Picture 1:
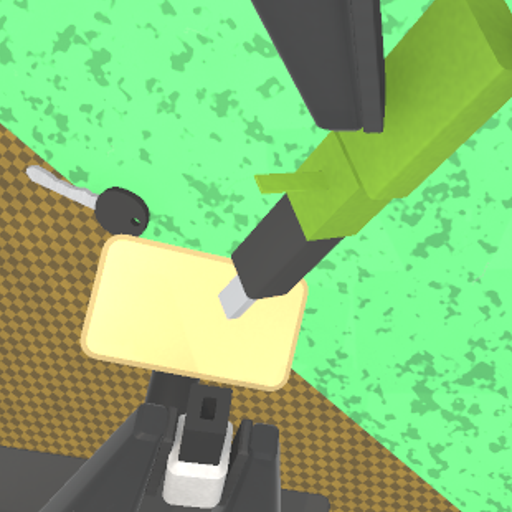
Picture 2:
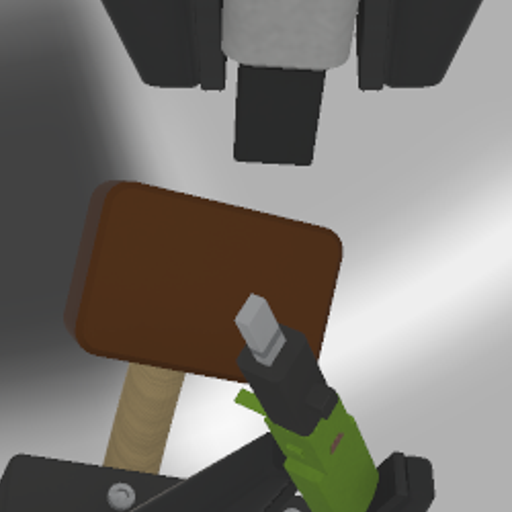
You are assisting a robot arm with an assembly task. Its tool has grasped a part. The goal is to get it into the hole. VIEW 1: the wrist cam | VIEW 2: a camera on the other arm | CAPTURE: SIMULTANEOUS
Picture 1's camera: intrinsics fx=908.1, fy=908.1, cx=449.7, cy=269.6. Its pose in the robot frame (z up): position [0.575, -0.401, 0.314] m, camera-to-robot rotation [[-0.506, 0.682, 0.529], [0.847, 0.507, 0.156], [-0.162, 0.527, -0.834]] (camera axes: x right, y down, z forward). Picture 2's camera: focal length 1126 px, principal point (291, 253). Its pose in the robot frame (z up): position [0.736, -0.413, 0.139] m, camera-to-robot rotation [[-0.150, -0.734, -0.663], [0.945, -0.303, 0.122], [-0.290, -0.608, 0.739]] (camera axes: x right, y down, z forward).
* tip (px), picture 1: (228, 306)
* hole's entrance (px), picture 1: (208, 408)
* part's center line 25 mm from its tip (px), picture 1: (325, 204)
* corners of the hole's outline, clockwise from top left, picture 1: (203, 396), (217, 398), (213, 420), (199, 418)
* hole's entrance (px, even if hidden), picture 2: (273, 127)
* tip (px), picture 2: (249, 309)
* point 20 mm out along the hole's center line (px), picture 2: (257, 274)
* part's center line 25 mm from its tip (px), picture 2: (303, 411)
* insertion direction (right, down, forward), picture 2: [0.09, -0.62, -0.78]
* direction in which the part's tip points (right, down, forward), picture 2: [-0.23, -0.54, -0.81]
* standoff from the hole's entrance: 29.7 mm
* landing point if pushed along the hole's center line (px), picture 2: (271, 104)
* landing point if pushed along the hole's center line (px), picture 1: (204, 424)
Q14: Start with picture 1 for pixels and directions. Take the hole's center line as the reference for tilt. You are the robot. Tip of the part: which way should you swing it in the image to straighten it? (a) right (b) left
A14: a
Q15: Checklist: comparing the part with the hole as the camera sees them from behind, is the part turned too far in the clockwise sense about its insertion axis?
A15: No
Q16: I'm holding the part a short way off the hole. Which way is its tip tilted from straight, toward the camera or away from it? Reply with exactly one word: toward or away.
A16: away
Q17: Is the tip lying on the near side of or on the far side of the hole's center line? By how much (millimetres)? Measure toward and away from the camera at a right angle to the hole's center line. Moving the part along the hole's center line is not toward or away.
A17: near side, 2.8 mm
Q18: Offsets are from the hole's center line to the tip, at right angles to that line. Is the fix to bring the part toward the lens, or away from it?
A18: Away from the lens, 2.8 mm.
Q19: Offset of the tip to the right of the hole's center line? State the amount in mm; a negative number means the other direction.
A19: -0.1
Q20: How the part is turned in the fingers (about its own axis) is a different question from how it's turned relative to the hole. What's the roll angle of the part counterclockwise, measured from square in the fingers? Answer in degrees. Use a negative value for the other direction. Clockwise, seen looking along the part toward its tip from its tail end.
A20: 31
